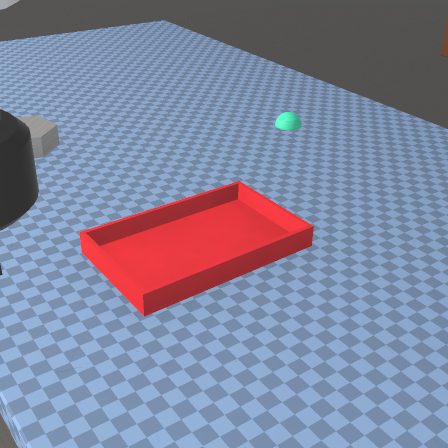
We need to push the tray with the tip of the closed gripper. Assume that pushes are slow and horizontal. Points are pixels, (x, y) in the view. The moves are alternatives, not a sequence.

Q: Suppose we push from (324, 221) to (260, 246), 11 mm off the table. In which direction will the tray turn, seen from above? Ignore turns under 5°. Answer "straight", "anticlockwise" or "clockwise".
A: clockwise

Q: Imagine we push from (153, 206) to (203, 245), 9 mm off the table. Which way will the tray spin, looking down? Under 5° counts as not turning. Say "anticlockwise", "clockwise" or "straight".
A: straight

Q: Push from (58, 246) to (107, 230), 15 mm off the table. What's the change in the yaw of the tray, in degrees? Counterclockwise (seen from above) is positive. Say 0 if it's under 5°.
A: -8

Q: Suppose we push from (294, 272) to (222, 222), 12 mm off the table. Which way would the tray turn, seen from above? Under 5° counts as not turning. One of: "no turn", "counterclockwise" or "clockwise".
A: counterclockwise

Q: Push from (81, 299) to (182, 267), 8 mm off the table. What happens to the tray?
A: It slides, and turns counterclockwise by about 10° (seen from above).
